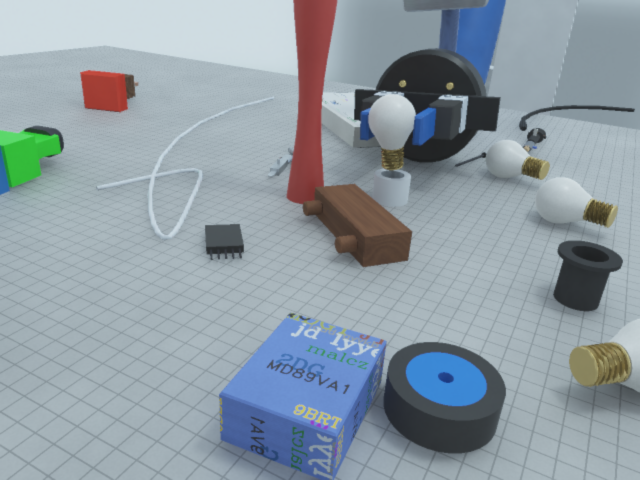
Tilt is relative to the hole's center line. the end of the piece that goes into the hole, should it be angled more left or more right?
left
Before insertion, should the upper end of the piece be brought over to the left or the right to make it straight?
right
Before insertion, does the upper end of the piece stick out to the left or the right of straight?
left
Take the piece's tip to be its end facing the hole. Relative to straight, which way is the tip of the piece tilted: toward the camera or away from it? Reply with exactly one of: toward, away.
away
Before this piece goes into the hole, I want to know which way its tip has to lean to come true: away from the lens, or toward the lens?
Toward the lens
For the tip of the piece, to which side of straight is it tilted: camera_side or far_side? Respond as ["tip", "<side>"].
["tip", "far_side"]
